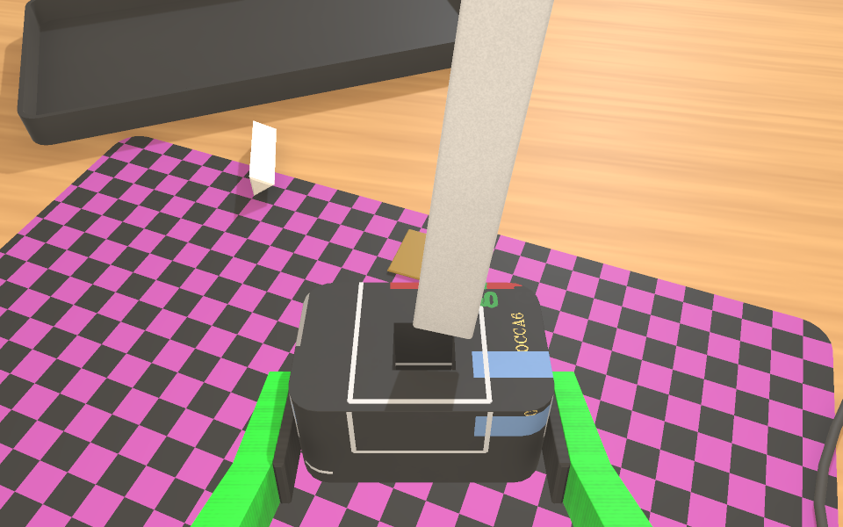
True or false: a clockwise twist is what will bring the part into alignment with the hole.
False

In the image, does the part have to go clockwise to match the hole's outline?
No.

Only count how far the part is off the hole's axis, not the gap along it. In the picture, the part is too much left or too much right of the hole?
Too much right

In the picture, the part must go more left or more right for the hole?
More left

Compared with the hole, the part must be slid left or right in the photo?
Left

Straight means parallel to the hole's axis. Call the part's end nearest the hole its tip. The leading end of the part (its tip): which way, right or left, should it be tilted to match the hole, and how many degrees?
Right, 6°

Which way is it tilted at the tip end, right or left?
left
